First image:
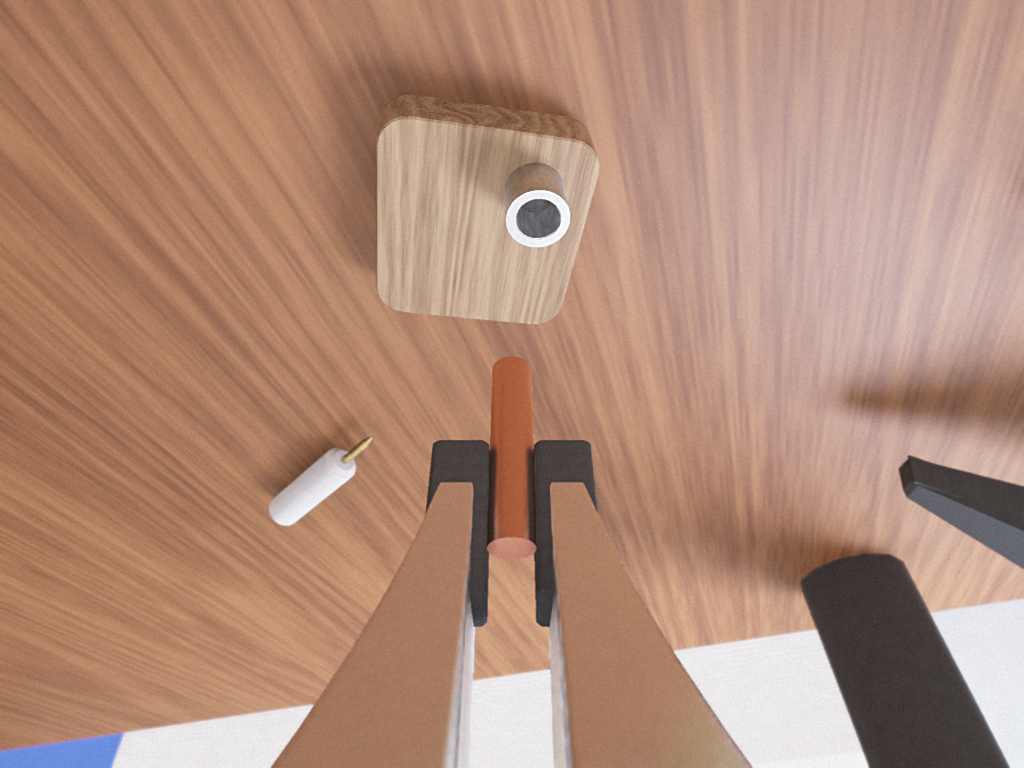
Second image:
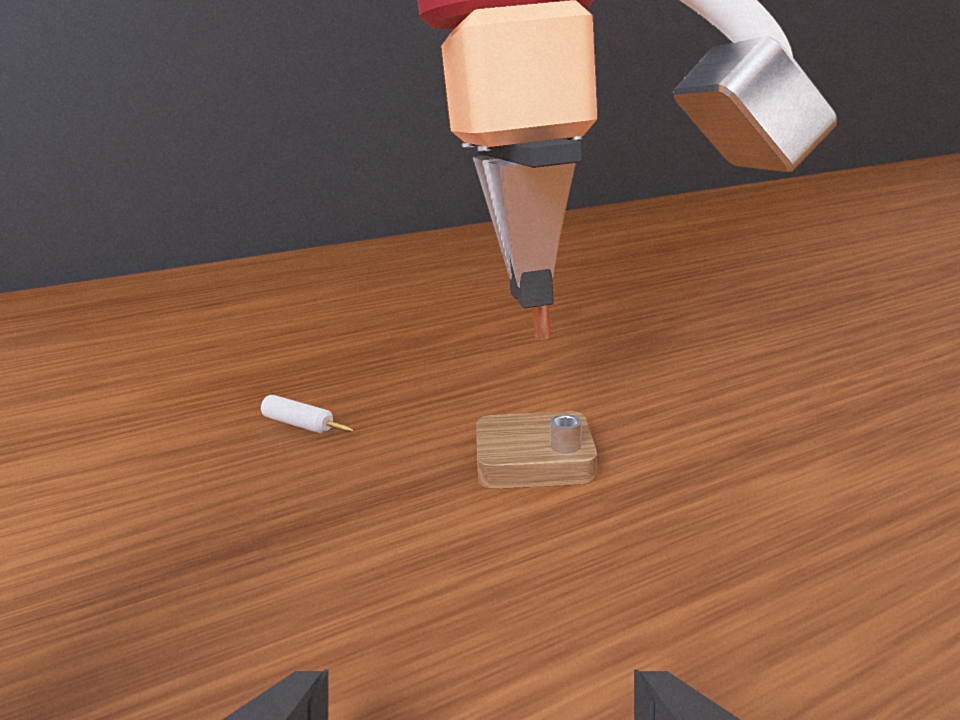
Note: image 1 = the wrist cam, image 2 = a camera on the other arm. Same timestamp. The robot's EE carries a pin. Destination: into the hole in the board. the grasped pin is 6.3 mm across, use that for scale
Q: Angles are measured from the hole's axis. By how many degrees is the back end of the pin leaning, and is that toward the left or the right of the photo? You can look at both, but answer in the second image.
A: 3°, toward the left.

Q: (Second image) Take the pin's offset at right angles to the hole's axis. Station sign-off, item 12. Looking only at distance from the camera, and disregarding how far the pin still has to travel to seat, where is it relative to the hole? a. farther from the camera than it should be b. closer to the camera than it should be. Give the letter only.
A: a

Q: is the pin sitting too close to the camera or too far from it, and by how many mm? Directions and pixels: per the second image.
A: too far from the camera, 4 mm

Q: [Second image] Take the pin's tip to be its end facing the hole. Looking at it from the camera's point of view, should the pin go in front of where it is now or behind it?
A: front

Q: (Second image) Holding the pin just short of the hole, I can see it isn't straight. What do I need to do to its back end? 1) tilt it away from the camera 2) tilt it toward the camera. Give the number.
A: 2

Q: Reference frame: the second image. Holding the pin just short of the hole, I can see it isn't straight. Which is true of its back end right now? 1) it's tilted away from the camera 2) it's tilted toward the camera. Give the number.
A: 1

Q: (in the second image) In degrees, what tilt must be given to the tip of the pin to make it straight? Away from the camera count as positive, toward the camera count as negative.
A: +2°

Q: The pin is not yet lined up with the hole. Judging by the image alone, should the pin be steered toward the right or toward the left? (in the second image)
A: Toward the right

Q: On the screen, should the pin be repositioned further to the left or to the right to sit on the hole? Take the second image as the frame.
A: It should be repositioned further to the right.

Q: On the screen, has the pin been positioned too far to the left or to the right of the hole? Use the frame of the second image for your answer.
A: It has been positioned too far to the left.
